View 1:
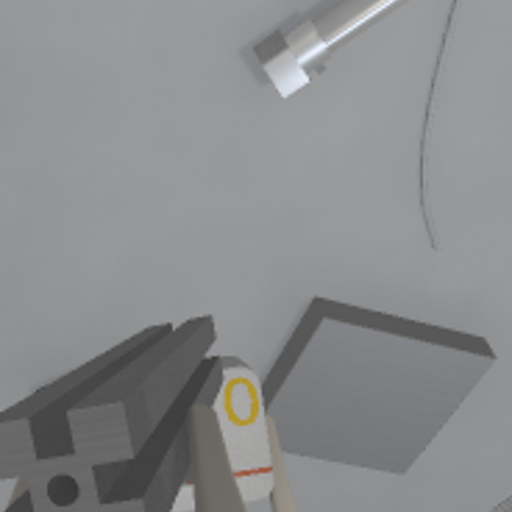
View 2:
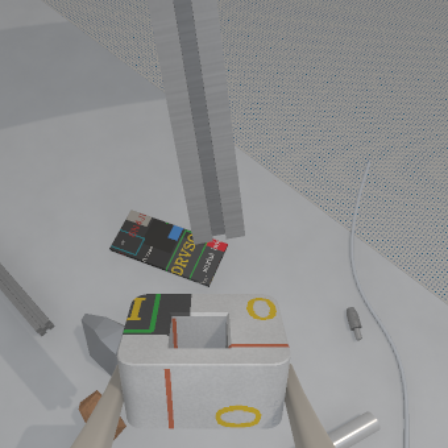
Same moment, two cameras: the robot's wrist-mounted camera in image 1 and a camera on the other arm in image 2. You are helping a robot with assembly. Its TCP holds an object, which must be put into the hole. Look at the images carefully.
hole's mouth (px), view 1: (175, 454)
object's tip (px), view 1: (186, 352)
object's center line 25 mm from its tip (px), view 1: (174, 366)
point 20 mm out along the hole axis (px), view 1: (180, 474)
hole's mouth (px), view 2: (198, 329)
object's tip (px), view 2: (218, 231)
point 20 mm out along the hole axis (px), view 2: (197, 262)
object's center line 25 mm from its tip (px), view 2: (204, 143)
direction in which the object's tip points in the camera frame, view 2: [0.16, 0.82, 0.54]
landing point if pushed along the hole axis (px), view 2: (217, 281)
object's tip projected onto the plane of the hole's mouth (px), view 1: (181, 344)
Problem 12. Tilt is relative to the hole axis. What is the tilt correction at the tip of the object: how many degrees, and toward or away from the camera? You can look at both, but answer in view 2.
2° away from the camera
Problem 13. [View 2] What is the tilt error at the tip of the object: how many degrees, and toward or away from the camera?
2° toward the camera
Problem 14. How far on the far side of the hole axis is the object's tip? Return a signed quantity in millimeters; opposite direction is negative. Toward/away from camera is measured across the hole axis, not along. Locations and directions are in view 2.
27.4
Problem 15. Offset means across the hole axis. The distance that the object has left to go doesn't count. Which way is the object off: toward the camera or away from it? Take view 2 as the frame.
Away from the camera, 27.4 mm.
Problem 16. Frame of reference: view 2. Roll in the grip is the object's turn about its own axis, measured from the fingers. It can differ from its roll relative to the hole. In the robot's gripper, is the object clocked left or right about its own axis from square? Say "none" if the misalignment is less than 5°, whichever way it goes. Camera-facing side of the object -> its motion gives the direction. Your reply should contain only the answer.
right
